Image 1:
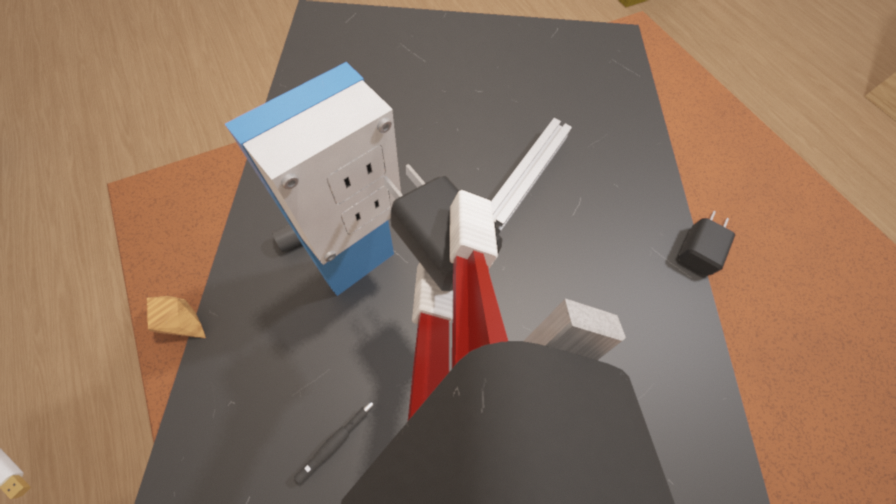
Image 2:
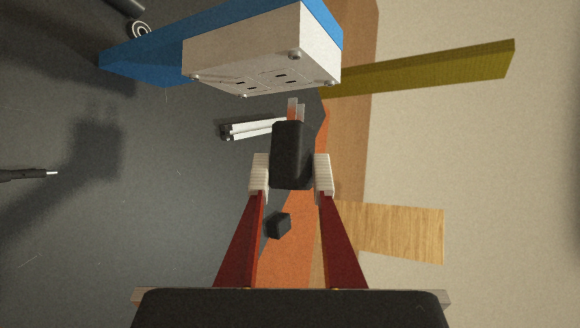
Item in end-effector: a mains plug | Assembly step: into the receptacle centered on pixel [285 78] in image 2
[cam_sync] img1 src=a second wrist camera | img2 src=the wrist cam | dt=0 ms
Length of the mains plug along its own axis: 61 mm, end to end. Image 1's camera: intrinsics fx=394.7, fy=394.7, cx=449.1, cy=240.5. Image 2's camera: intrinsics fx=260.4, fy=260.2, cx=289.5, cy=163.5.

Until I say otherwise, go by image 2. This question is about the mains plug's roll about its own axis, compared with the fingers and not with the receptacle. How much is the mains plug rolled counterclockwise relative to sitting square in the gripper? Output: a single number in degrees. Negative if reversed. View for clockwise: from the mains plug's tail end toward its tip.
25

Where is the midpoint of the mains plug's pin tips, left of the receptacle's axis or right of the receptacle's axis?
Right

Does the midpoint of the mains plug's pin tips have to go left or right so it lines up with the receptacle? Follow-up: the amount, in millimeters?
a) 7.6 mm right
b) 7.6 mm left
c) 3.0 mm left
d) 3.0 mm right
b

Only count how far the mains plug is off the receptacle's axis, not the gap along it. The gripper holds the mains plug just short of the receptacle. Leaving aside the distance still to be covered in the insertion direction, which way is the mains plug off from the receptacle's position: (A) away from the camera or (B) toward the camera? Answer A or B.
A

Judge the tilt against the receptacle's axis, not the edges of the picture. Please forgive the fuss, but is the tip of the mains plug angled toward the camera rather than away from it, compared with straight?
No

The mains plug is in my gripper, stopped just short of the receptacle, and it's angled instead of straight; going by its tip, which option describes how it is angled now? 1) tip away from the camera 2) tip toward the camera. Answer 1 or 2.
1

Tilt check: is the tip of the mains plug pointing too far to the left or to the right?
right

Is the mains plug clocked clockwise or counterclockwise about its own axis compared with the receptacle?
Clockwise
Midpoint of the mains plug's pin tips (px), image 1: (395, 174)
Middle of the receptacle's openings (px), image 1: (358, 175)
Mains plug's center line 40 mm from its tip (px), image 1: (446, 234)
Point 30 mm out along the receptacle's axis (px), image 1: (397, 217)
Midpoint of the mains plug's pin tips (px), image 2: (296, 100)
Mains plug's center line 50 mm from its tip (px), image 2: (292, 173)
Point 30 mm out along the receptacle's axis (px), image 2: (284, 125)
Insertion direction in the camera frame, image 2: [0.03, -1.00, 0.02]
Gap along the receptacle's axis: 10.9 mm
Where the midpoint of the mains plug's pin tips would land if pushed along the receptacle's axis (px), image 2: (297, 85)
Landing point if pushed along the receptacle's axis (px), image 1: (382, 159)
